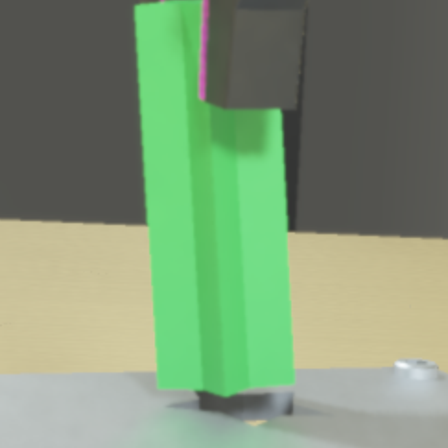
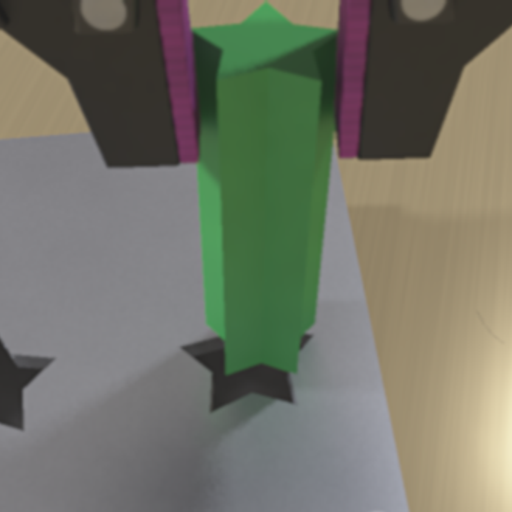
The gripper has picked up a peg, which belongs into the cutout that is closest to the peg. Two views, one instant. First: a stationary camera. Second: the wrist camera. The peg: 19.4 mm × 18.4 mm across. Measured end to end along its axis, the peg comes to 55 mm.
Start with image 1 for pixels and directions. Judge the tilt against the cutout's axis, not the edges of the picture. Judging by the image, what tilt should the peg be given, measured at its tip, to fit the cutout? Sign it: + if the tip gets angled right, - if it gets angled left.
-6.0°

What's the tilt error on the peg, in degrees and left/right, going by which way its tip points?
6.0° right

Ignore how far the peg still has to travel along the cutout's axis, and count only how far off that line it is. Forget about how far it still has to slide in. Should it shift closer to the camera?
Yes

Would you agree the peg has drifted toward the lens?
No

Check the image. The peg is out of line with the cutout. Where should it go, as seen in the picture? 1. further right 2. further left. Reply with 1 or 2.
1

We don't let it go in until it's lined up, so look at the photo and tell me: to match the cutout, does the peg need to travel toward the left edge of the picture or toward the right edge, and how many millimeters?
Toward the right edge, 3 mm

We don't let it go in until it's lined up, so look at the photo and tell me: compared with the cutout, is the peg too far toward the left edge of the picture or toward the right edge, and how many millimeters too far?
Toward the left edge, 3 mm
